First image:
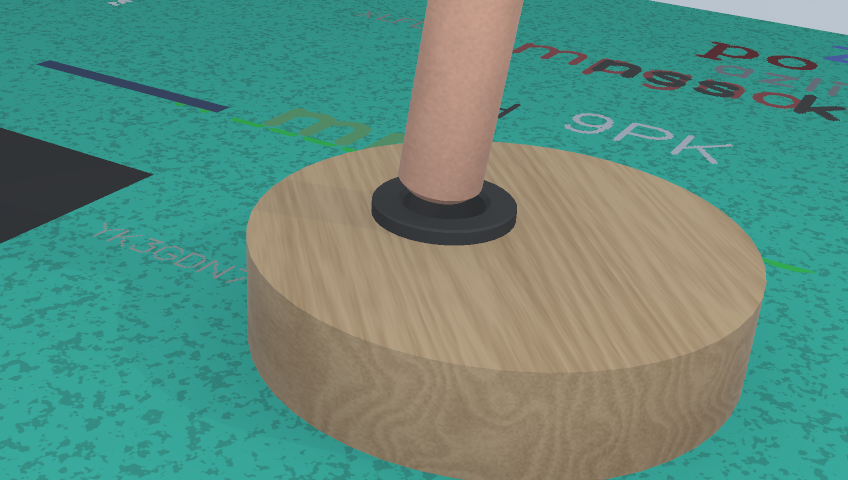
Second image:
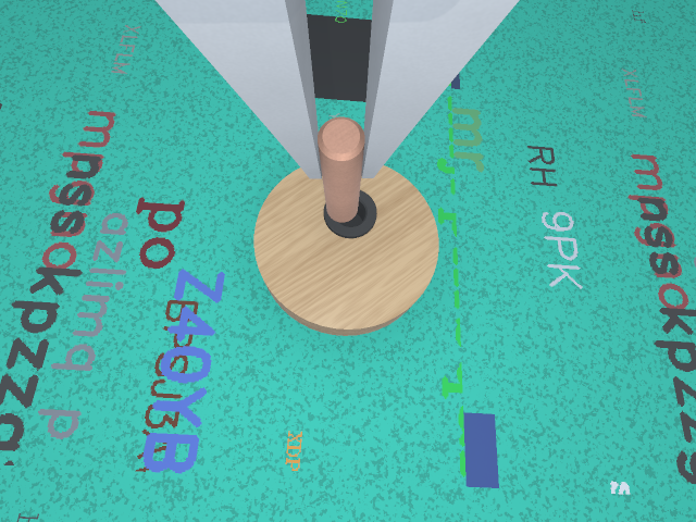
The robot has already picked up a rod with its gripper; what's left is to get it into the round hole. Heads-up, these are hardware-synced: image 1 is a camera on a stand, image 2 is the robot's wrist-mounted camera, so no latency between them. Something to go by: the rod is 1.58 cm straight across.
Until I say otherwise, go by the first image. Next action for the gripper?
Swing the rod's tail end 6° left and 6° to the far side, pivoting on its tip. Move the rod 0.001 m right and 0.004 m to the far side. Then guide it straight in.
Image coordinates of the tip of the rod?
(438, 187)
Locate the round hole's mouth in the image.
(444, 199)
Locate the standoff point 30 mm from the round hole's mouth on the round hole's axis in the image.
(456, 46)
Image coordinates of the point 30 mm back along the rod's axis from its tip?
(468, 36)
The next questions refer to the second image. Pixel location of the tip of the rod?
(342, 208)
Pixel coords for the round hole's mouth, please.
(350, 211)
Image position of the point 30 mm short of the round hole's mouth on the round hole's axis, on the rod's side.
(354, 182)
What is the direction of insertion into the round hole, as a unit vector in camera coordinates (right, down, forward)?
[-0.06, 0.32, 0.95]
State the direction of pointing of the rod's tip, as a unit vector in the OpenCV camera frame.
[-0.01, 0.19, 0.98]
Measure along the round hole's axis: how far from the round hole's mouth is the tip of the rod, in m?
0.004 m
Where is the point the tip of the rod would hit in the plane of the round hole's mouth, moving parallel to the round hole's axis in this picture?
(341, 212)
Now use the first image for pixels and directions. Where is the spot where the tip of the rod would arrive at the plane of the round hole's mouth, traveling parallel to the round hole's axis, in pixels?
(437, 208)
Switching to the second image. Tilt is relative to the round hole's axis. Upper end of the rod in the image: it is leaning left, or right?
left
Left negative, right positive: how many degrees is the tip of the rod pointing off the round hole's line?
2°
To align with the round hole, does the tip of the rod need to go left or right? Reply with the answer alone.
right
